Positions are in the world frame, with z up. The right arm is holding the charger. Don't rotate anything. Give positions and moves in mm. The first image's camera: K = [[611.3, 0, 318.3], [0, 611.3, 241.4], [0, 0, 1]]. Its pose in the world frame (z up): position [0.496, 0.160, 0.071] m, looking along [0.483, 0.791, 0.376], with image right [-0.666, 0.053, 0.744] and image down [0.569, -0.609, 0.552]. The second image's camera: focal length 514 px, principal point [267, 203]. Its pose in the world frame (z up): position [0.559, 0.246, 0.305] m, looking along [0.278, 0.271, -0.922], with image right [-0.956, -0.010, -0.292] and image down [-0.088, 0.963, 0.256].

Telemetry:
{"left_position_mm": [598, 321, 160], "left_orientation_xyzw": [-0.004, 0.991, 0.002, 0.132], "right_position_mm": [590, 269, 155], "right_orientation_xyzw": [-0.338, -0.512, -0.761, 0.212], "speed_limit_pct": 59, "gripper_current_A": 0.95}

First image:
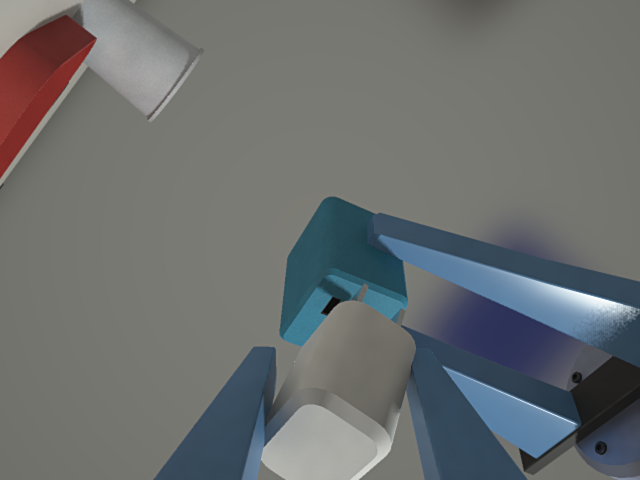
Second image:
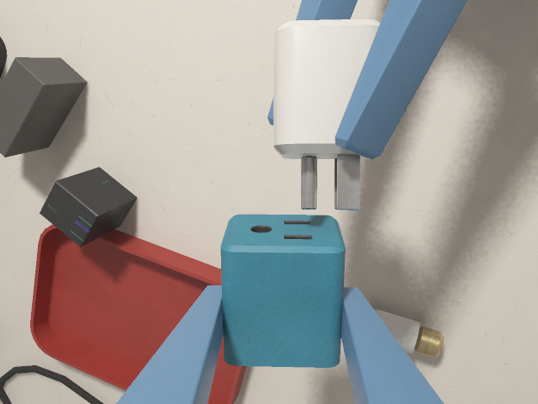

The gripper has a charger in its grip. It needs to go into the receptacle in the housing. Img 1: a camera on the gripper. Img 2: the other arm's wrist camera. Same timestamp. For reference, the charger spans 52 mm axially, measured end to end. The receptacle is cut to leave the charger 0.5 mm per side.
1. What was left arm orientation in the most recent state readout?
[-0.004, 0.991, 0.002, 0.132]
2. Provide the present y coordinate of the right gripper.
269 mm
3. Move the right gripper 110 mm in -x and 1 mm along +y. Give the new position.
[480, 270, 155]
